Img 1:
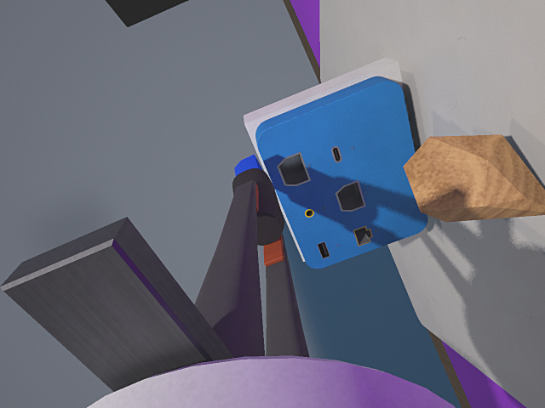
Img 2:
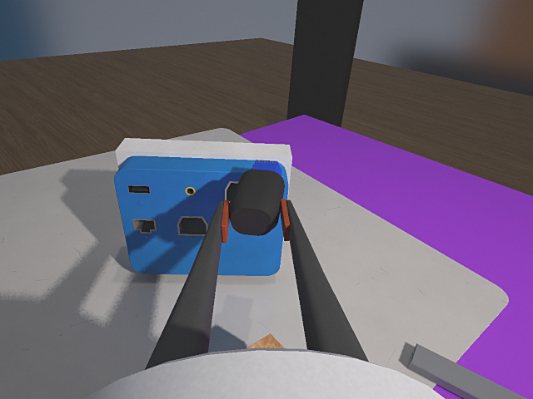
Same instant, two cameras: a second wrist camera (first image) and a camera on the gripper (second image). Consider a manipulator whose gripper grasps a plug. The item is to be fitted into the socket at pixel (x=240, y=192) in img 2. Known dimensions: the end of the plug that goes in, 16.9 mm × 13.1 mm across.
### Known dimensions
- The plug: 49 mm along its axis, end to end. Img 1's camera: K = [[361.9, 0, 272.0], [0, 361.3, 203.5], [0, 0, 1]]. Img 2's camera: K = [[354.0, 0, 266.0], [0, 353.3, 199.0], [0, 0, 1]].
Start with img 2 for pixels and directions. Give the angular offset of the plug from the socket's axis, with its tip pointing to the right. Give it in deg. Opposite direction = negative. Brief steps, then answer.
Tip at (266, 170)
30 mm back along its center line: (257, 199)
If it were straight, that would be at (268, 199)
The difference has a component of 11.0 px to the left
At about 2.06 px/mm, that's 11.0 / 2.06 = 5.3 mm
Its tail end leans asin(5.3 / 30) = 10° that way, so its tip points to the right
=> +10
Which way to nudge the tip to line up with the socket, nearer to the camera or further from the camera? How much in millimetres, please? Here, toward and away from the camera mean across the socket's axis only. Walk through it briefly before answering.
Img 2: tip at (266, 170), socket at (240, 192)
Img 1: tip at (249, 171), socket at (293, 171)
Let g be the gap along the axis, d the offset away from img 2's camera, and s the offset to the right in img 2
s ≈ 15.3 mm
In img 2 it looks -13.0 mm out along the axis: 0.52 g + 0.85 d - 0.06 s = -13.0
In img 1 it looks -21.7 mm across the axis (right is positive): 1.0 d - 0.04 s = -21.7
Solving: g = 11.2 mm, d = -21.1 mm
=> Further, 21.1 mm
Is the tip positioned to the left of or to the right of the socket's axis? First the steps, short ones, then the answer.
Tip at (266, 170), socket at (240, 192)
Gap along the axis ≈ 11.2 mm
Pushed straight in, it lands at (266, 161)
Its miss has a component of 25.6 px to the right
Scale that way ≈ 1.67 px/mm
Offset = 25.6 / 1.67 = 15.3 mm
=> Right
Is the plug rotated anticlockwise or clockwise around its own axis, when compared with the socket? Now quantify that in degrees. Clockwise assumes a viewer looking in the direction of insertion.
Anticlockwise, 3 degrees
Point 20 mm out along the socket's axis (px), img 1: (298, 185)
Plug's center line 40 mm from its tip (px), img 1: (260, 217)
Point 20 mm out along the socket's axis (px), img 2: (239, 211)
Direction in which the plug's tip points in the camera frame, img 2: [0.14, -0.53, 0.83]
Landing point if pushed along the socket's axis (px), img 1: (249, 163)
